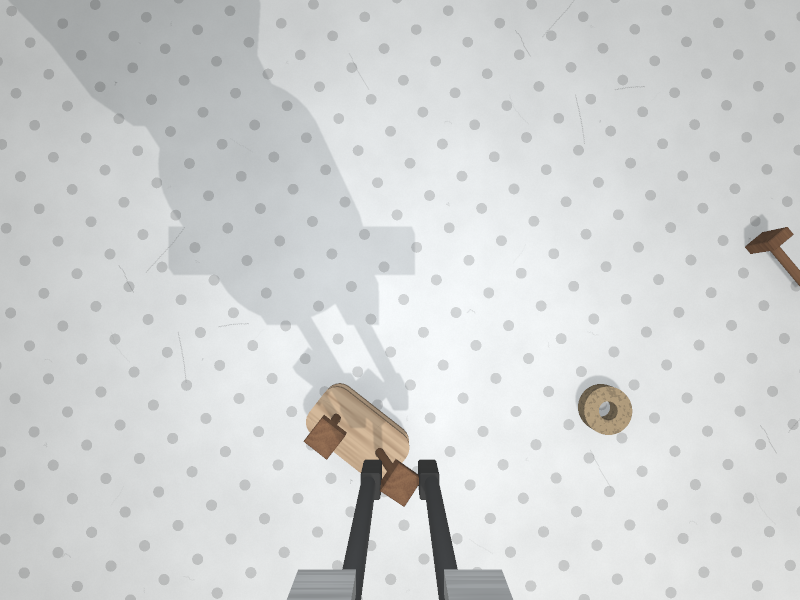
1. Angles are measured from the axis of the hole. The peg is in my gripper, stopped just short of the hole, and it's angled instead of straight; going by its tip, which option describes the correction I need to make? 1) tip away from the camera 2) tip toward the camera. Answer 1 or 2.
2

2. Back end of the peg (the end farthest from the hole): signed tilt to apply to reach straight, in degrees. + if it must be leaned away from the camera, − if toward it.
3°

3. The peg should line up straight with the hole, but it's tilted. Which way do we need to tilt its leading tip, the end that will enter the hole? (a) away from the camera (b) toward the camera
b

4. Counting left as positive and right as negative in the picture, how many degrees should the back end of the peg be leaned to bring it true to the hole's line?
17°

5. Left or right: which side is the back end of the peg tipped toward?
Right

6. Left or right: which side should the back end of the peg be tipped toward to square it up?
Left

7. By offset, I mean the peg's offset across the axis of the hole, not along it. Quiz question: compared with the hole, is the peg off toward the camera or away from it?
Toward it

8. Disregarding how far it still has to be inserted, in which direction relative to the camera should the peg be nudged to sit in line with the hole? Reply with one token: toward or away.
away
